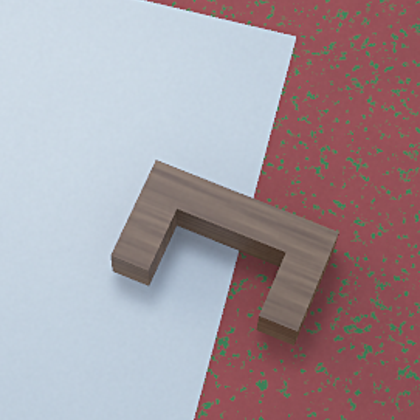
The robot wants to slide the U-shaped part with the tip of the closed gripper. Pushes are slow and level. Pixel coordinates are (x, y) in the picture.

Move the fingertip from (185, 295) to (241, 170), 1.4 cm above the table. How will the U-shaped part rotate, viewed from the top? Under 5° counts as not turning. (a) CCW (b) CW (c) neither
b

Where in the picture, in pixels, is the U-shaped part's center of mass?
(229, 241)
